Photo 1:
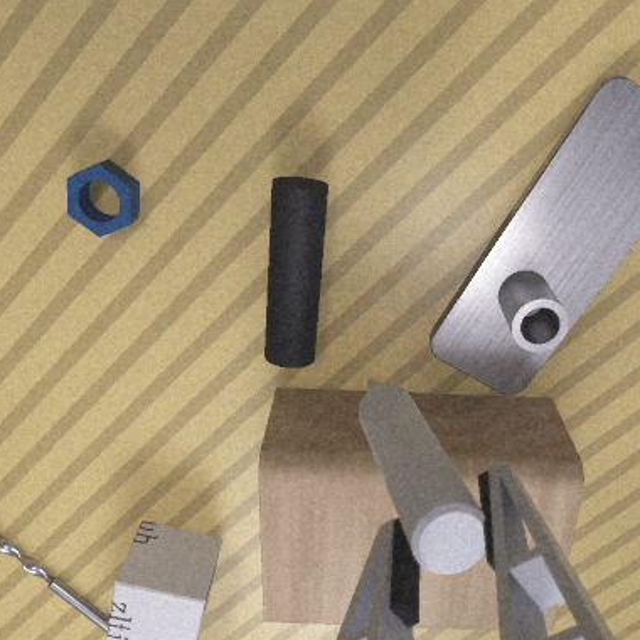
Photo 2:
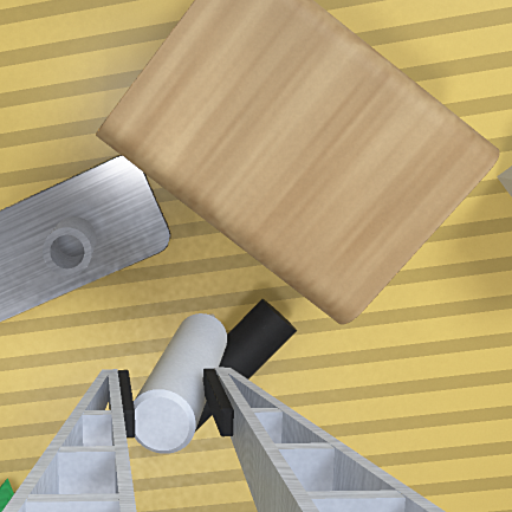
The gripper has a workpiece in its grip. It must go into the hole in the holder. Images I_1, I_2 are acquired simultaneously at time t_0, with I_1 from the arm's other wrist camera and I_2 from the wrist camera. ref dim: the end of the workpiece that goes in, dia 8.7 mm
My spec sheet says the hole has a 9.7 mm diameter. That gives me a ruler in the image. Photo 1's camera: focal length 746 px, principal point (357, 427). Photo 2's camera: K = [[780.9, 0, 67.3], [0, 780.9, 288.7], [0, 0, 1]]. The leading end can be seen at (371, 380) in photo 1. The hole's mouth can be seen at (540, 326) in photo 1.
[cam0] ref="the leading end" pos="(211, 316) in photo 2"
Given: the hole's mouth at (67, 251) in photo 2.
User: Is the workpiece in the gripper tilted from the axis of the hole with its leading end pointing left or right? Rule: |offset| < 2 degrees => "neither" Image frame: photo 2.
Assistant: Right
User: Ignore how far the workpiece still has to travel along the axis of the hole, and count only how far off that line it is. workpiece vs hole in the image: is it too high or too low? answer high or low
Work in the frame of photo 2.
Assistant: low
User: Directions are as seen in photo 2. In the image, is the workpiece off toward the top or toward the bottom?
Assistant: Bottom
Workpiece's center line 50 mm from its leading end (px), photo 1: (415, 468)
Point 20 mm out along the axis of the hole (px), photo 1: (557, 359)
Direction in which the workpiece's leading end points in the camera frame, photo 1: [-0.14, -0.37, 0.92]
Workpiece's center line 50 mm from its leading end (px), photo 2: (182, 377)
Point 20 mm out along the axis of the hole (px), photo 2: (59, 265)
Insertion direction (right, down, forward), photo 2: [0.09, -0.22, 0.97]
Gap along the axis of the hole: 9.9 mm
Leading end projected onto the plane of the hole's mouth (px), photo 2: (208, 307)
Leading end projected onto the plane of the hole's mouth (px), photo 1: (371, 363)
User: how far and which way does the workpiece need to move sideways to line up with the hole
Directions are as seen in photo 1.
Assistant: 42.6 mm right
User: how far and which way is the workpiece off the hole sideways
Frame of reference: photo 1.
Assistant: 42.6 mm left
